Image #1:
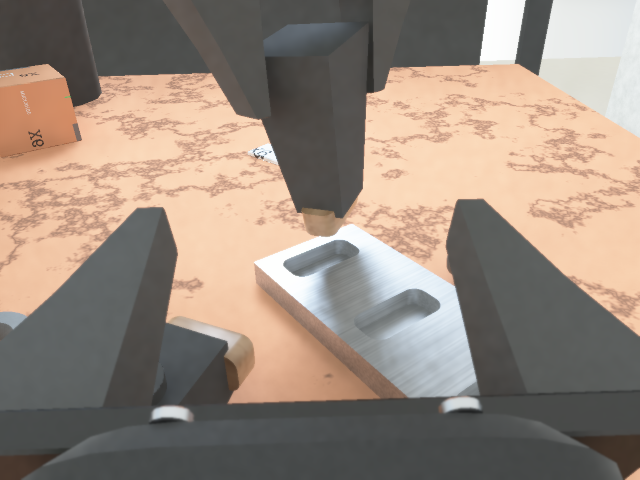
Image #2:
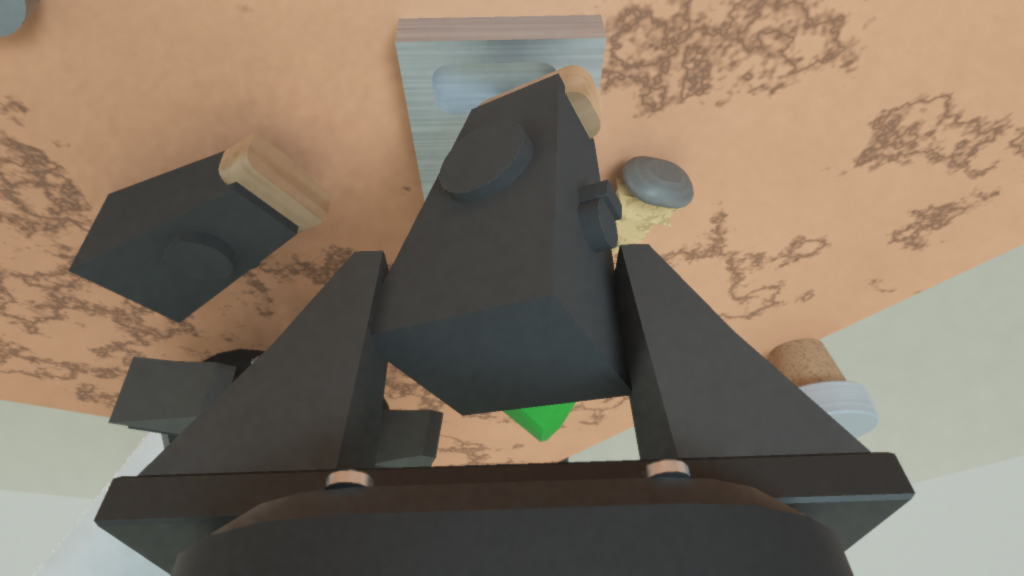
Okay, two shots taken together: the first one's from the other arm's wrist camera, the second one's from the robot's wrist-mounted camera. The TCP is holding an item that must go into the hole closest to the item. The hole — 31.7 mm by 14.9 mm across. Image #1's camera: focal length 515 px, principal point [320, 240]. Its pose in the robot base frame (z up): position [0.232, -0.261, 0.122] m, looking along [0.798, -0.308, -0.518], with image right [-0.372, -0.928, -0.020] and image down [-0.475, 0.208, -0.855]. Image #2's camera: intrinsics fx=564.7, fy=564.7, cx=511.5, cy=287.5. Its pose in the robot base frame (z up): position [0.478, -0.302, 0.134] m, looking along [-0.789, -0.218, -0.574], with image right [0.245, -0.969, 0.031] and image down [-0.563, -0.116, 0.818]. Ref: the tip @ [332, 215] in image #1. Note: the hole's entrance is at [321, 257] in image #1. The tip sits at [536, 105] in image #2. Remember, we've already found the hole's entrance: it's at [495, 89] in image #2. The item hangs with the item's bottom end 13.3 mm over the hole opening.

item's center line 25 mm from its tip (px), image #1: [324, 160]
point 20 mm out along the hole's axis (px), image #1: [320, 212]
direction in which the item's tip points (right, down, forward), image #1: [0.14, 0.80, 0.58]
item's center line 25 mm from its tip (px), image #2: [525, 179]
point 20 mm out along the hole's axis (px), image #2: [496, 142]
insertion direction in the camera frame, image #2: [-0.03, -0.82, 0.57]
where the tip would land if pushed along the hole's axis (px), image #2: [533, 71]
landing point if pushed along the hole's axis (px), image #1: [333, 244]
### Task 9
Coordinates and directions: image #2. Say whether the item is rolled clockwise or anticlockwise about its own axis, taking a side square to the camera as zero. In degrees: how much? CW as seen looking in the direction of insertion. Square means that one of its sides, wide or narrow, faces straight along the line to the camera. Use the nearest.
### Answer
34° anticlockwise
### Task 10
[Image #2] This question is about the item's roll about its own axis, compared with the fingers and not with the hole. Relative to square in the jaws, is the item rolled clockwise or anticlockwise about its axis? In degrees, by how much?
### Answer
29° anticlockwise
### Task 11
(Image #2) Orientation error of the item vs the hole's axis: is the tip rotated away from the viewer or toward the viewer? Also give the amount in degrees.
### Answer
1° away
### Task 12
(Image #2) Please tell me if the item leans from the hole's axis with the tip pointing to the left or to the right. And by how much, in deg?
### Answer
8° right
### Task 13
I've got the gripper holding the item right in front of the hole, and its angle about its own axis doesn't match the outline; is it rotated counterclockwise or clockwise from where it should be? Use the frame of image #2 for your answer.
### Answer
It's rotated 29° counterclockwise from where it should be.
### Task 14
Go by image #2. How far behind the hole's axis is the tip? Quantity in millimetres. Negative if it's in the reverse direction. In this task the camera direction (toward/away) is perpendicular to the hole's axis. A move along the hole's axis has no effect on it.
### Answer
-4.5
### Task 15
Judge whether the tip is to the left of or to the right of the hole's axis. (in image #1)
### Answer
right
